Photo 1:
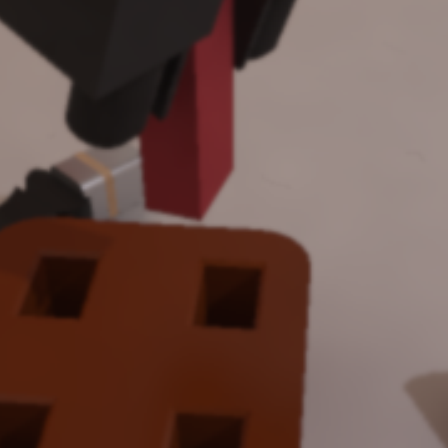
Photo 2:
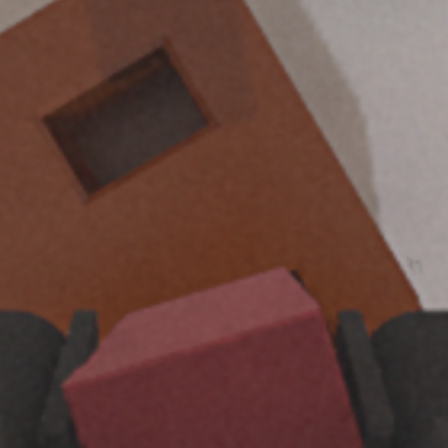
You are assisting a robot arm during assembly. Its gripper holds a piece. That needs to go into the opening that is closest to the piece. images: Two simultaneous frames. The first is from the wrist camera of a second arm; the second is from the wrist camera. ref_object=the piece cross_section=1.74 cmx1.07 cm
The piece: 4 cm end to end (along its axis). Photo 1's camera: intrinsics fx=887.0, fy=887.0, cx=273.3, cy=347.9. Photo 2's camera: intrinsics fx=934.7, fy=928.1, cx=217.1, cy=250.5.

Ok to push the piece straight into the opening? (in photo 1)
No. Roll the piece 13.5° counterclockwise, as seen from its back end. Move the piece 6.5 mm right and 0.7 mm away from the camera. Then guide it straight in.

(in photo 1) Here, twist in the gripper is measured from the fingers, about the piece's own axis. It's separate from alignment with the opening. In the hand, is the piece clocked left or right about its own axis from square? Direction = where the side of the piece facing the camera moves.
Right
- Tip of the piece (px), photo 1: (190, 190)
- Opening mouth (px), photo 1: (228, 292)
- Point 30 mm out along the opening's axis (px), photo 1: (225, 168)
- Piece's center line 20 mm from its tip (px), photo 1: (186, 90)
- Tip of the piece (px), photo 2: (219, 337)
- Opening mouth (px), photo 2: (257, 344)
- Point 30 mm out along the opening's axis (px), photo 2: (263, 387)
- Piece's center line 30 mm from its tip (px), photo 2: (216, 395)
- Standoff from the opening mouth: 25.9 mm
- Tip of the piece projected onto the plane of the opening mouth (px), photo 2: (223, 310)
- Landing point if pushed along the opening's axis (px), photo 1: (196, 296)

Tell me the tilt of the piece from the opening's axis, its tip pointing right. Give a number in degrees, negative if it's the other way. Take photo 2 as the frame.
-0.7
